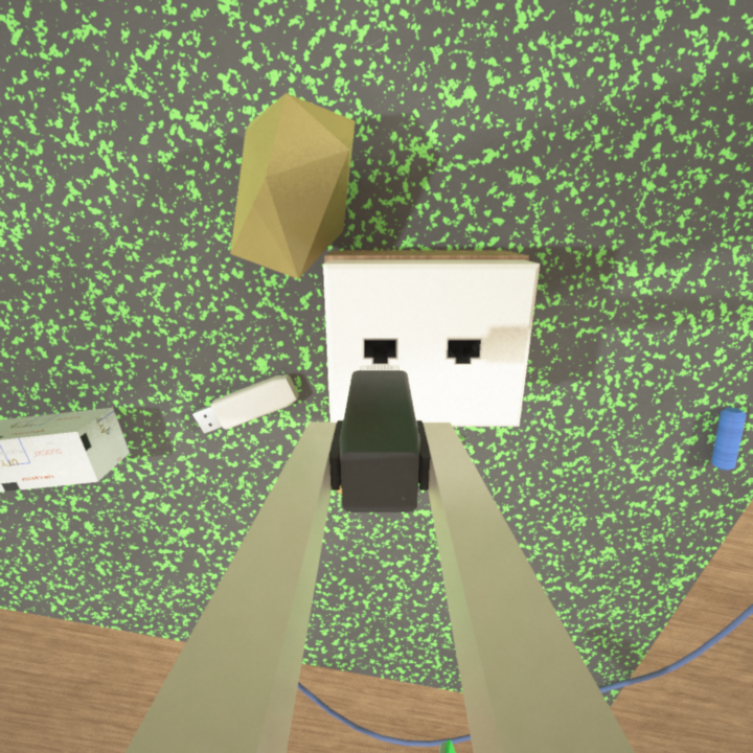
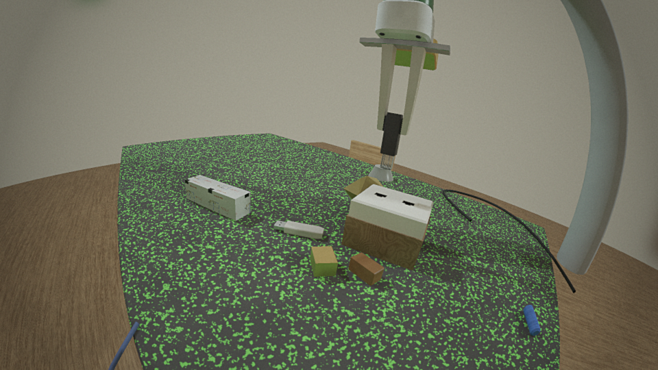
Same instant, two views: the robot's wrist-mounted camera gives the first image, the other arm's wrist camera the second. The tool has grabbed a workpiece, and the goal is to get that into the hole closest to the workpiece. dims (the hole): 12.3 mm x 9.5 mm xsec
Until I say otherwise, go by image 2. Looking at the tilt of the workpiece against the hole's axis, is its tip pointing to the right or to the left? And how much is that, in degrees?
0.1 deg right
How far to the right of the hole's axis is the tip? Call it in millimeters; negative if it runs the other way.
-0.1
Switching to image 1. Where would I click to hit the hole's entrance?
[380, 348]
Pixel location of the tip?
[379, 374]
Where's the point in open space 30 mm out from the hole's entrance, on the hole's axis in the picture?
[380, 376]
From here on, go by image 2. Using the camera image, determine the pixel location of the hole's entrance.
[380, 195]
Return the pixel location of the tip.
[385, 168]
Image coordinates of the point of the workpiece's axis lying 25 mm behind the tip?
[390, 144]
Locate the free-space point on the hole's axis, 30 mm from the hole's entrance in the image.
[386, 167]
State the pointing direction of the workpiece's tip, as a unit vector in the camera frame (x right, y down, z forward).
[-0.12, 0.93, 0.33]
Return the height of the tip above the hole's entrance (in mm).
29.4
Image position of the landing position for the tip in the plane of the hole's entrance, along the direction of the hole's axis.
[380, 194]
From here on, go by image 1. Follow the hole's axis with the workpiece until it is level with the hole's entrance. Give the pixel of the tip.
[379, 348]
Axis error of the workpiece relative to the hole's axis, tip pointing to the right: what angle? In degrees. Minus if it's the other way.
0.0
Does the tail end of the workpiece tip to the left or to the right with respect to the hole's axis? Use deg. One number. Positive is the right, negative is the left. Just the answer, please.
0.0
